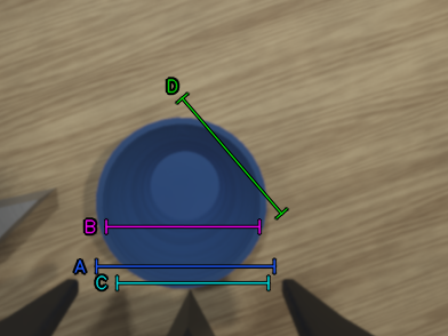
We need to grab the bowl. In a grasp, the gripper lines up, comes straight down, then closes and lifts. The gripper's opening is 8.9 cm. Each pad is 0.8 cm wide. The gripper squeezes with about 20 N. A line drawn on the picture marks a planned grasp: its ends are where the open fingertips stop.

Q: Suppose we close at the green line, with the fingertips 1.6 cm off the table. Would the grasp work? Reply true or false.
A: false
